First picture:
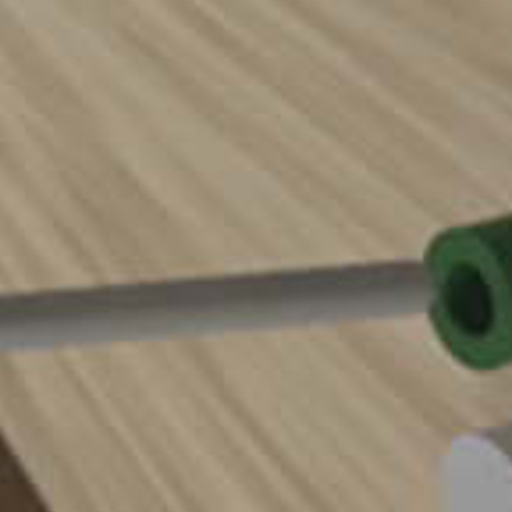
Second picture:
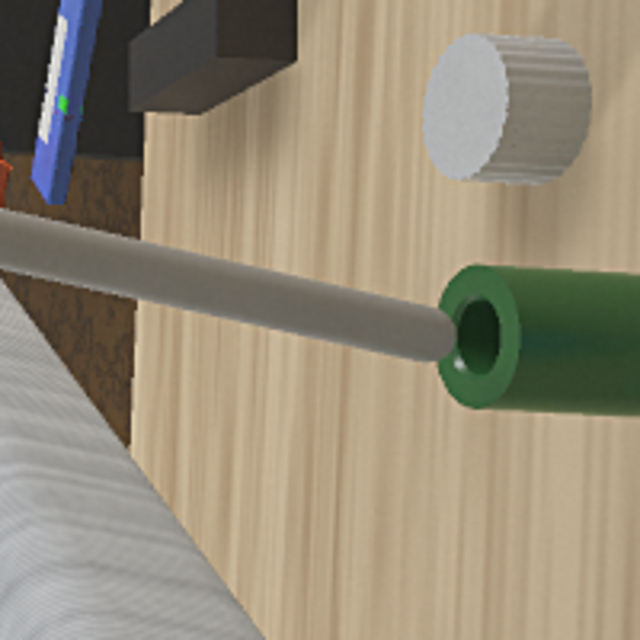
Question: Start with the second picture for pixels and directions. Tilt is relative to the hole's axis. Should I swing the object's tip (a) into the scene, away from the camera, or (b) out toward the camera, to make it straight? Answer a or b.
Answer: b
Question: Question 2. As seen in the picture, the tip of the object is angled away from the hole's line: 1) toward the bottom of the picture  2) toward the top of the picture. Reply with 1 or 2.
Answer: 1
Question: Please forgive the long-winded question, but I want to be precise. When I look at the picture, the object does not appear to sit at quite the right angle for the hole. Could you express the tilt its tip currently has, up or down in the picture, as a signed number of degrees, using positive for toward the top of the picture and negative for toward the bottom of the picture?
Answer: -9°
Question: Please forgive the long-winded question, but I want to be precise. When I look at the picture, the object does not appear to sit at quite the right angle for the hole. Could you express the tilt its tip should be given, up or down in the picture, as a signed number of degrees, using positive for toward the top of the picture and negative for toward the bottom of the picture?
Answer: +9°
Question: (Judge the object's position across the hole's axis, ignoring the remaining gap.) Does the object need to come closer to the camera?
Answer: No.
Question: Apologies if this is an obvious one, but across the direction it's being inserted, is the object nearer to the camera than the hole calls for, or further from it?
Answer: nearer
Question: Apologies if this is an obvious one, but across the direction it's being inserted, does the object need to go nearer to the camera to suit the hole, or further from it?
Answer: further
